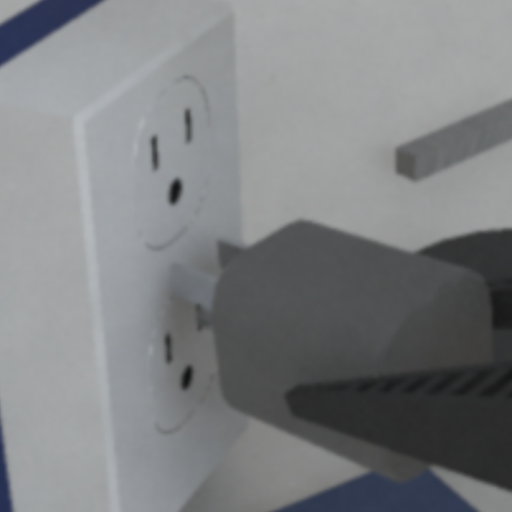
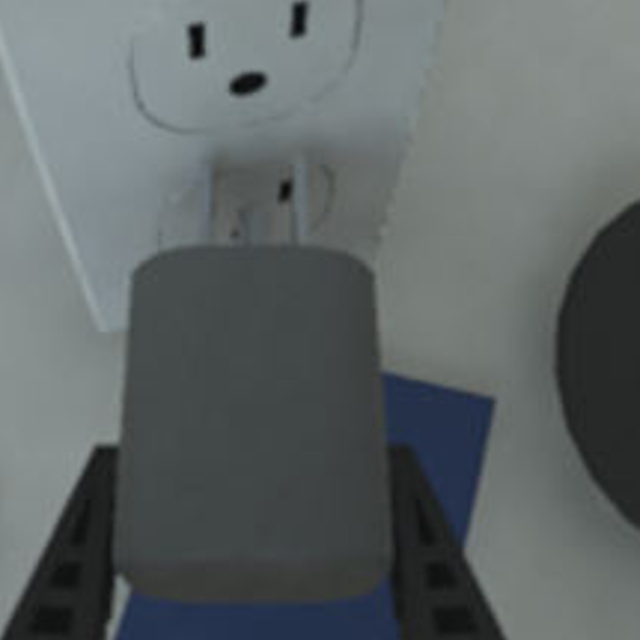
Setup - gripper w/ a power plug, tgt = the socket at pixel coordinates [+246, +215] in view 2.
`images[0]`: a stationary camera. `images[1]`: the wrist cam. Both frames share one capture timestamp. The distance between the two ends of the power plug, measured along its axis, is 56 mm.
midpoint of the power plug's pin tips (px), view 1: (199, 287)
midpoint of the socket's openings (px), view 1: (185, 353)
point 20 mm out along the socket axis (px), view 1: (275, 378)
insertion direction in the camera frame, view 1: [-0.85, -0.19, 0.48]
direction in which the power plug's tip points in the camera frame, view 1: [-0.68, -0.24, 0.70]
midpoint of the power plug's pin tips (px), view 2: (253, 188)
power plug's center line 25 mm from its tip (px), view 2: (253, 347)
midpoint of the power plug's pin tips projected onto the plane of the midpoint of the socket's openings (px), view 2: (245, 163)
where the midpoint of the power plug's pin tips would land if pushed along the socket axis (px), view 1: (180, 283)
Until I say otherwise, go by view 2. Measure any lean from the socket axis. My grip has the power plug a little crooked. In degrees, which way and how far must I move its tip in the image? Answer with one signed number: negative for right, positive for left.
15°
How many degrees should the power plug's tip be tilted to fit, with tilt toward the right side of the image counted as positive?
-15°
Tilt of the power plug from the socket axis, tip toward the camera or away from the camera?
away
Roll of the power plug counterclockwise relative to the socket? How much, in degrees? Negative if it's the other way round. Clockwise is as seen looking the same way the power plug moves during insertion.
0
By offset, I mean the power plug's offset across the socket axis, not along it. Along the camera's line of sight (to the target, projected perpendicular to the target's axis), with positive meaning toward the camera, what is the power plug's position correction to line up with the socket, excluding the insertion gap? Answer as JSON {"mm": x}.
{"mm": -16.6}
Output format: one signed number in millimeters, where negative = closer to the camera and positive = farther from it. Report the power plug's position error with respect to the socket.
-16.6
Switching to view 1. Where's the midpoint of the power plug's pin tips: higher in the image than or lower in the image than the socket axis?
higher
